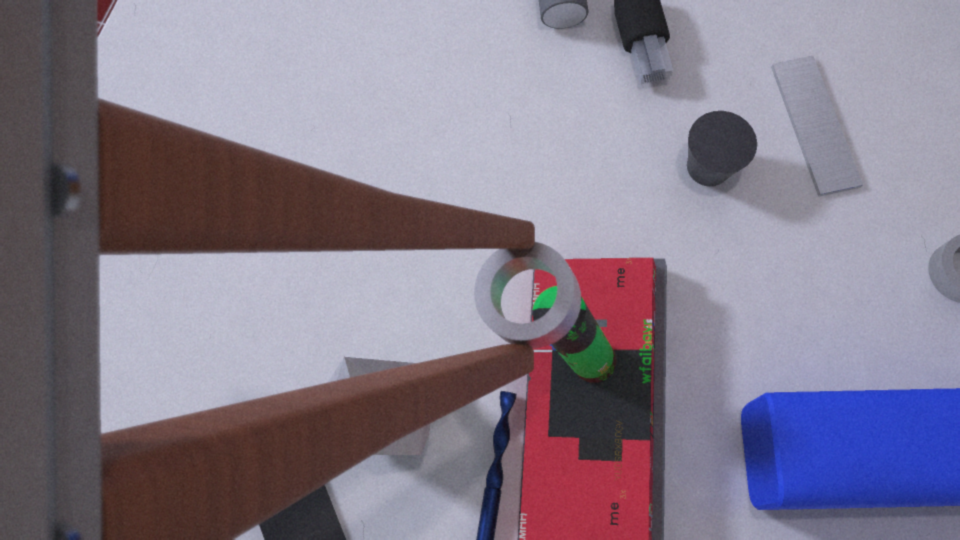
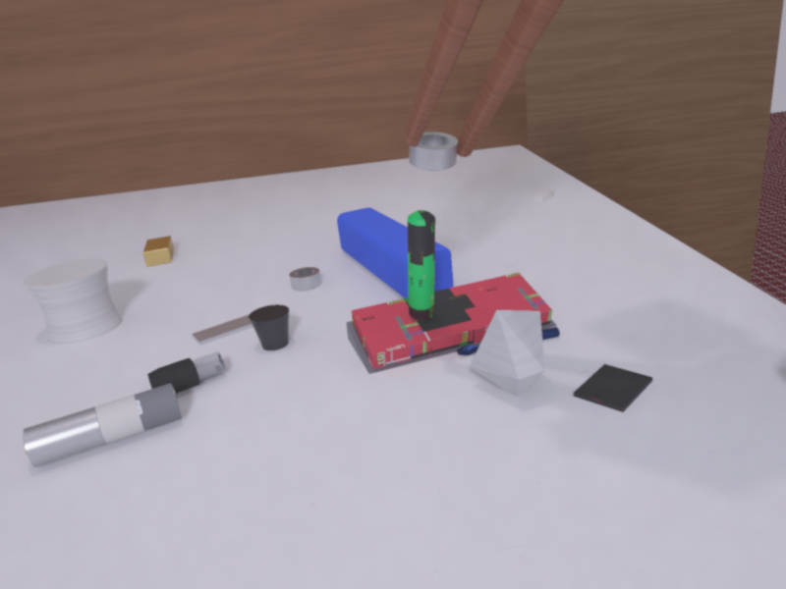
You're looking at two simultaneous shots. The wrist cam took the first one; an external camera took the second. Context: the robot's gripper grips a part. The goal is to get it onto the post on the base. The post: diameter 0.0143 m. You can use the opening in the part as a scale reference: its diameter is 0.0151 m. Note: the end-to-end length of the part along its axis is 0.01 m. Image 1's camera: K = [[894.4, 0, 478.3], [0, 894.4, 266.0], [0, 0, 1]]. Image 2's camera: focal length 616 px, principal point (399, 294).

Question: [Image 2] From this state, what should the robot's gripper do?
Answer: Tilt the part's tail end 2° to the left and 2° toward the viewer, pivoting on its leading end. Move the part 5.3 mm to the left and 2.1 mm toward the viewer. Then slide it straight on.

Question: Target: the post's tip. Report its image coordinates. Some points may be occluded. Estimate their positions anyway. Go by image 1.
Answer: (557, 309)

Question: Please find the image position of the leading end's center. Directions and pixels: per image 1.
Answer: (532, 300)

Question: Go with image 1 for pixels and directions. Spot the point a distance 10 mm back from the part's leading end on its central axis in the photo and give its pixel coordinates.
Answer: (523, 290)

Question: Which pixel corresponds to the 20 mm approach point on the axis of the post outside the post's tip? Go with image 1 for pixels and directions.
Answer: (541, 287)

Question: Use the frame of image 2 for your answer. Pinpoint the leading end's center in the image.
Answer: (432, 161)

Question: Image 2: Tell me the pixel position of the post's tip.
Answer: (421, 215)

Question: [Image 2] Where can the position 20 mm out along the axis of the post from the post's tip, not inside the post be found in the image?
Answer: (421, 178)

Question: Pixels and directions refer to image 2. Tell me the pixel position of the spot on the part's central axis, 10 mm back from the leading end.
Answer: (433, 141)

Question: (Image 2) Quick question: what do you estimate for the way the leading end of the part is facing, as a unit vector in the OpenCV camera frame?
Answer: [-0.02, 0.82, 0.57]

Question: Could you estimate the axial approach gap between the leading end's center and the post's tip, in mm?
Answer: 28.0

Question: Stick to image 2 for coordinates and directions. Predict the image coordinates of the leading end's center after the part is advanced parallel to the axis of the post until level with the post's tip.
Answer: (431, 213)

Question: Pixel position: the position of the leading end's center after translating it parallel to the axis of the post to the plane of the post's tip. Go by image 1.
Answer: (556, 330)
